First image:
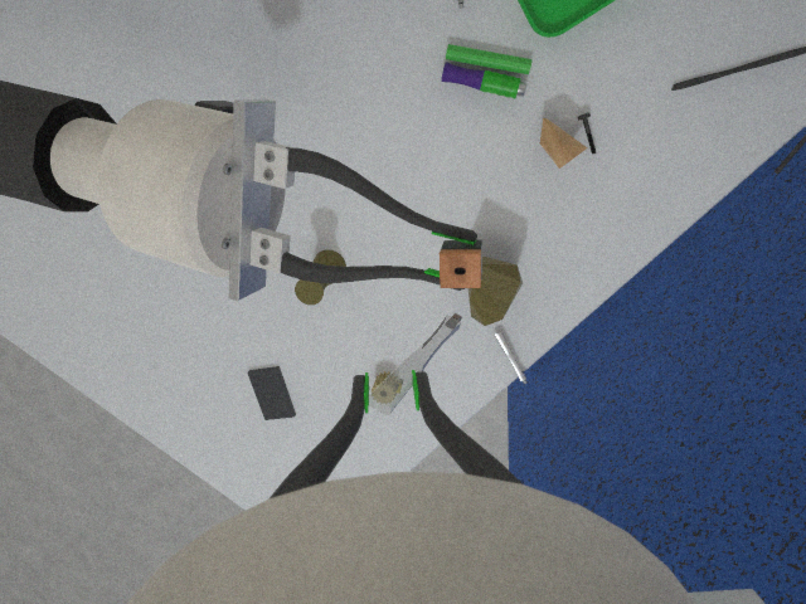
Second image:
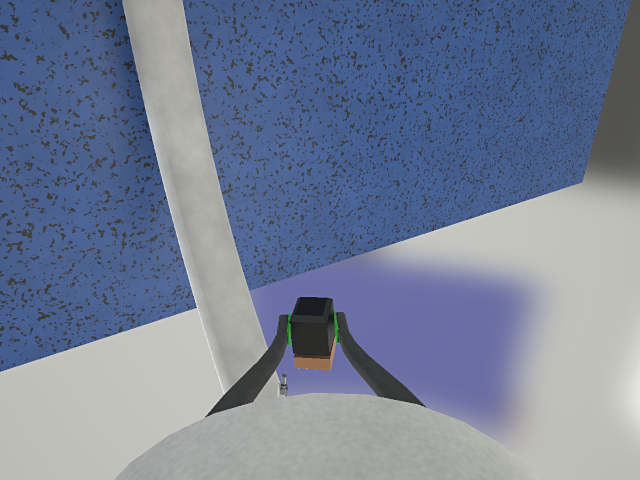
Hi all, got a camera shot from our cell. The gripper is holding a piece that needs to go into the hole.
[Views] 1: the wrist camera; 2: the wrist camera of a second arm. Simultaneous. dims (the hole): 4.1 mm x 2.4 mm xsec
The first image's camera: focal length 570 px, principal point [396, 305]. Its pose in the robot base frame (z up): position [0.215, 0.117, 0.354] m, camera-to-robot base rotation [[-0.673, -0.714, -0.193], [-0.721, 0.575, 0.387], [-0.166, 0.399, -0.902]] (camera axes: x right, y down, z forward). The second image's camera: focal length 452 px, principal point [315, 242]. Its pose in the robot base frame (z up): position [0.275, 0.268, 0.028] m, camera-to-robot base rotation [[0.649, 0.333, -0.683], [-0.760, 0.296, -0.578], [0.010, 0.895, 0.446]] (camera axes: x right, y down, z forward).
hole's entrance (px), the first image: [459, 271]
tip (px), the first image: [457, 316]
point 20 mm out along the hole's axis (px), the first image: [456, 287]
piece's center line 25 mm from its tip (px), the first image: [429, 348]
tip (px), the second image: [284, 375]
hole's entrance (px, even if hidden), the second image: [316, 356]
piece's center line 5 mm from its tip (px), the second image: [283, 386]
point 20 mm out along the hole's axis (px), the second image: [319, 393]
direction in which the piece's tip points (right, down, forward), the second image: [0.10, -0.98, -0.14]
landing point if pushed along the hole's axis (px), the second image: [281, 354]
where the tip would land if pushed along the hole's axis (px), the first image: [459, 306]

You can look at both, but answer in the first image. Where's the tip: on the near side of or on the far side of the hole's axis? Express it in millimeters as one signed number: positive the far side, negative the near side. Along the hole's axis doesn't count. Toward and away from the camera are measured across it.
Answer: 14

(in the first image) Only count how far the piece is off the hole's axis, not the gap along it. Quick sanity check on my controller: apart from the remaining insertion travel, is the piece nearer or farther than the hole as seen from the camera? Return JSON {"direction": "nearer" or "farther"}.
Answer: {"direction": "farther"}

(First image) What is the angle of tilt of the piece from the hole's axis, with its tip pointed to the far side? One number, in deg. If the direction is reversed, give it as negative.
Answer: -11

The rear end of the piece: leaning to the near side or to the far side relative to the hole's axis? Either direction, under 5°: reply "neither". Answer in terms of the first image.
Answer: far side

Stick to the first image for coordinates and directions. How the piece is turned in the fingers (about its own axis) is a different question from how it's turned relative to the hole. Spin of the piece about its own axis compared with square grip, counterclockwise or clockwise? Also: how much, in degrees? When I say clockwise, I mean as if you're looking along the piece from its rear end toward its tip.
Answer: Can't tell exactly from this view: probably between 22° clockwise and 10° counterclockwise. A closer look or another angle would help.

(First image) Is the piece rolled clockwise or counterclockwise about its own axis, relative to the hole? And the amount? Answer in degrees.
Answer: Hard to tell from this view: somewhere between 25° clockwise and 7° counterclockwise. I'd look again from closer, or from another side.

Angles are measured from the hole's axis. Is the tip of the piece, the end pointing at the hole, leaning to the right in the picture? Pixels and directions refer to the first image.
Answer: Yes
